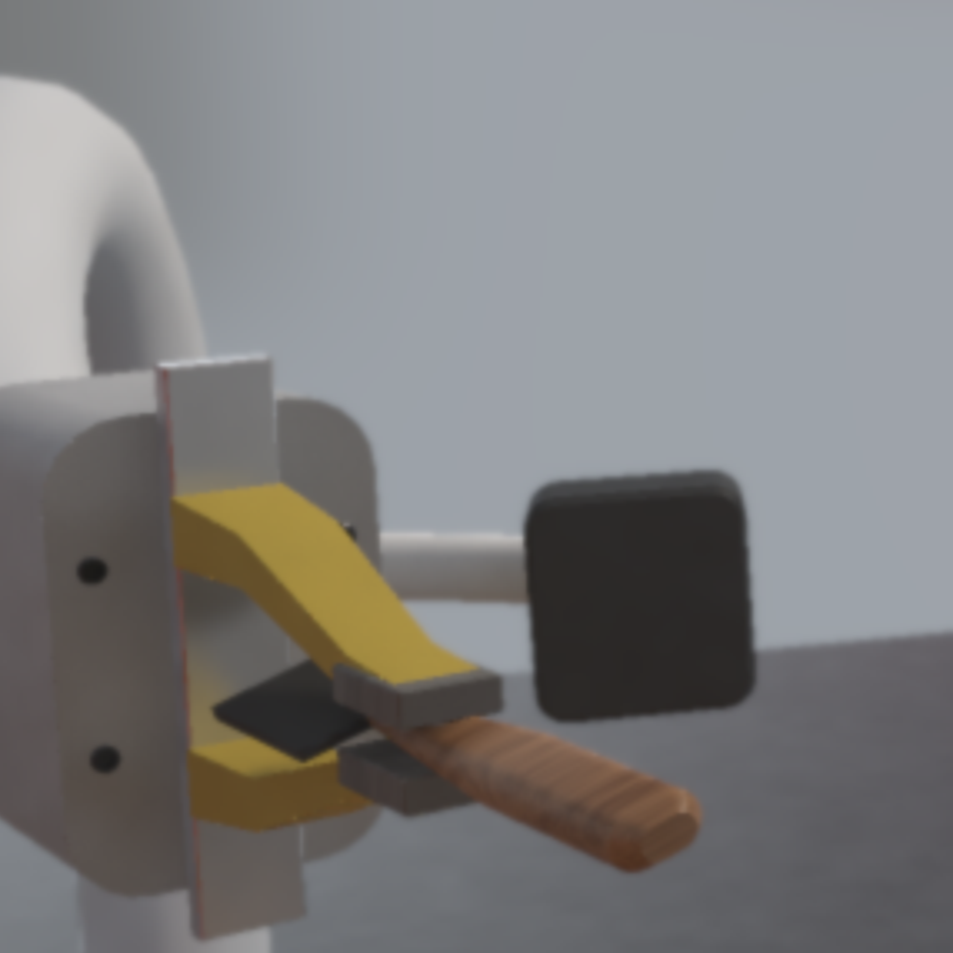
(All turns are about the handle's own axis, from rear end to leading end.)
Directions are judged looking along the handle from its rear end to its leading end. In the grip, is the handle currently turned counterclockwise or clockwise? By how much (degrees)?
17.8° clockwise
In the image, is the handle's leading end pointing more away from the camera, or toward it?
Toward
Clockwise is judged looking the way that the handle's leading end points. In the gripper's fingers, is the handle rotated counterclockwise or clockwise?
Clockwise
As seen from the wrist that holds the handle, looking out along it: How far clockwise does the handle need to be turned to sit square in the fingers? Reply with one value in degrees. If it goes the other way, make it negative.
-17.8
